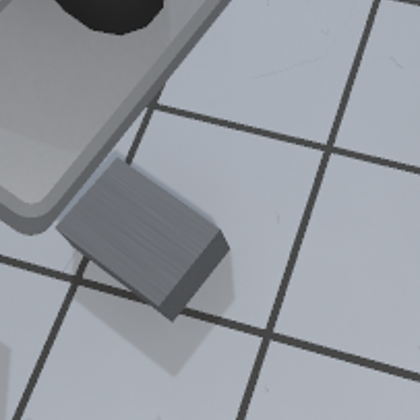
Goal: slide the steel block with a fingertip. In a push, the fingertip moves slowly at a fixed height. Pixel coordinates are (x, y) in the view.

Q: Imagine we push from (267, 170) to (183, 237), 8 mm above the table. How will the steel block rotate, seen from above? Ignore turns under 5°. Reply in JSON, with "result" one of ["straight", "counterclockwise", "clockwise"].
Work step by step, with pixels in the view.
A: In the view, it goes mostly left.
The center of mass is at (144, 238).
The push's line passes below the center of mass.
Pushing left, below the center of mass, turns it clockwise.
Answer: {"result": "clockwise"}
